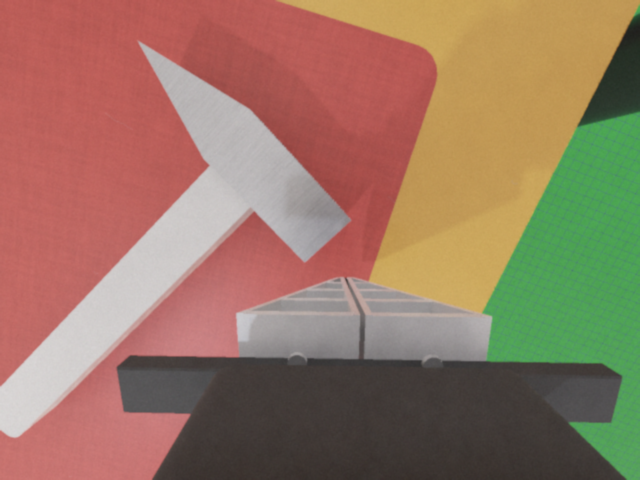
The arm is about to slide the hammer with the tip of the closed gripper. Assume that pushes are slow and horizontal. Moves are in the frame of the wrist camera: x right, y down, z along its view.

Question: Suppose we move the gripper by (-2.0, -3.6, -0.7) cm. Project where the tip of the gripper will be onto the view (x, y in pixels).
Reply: (305, 220)

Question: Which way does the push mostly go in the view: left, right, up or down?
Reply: up

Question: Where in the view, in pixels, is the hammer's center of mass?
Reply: (246, 185)

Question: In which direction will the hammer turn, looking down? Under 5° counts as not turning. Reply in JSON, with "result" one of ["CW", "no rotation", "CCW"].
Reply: {"result": "CCW"}
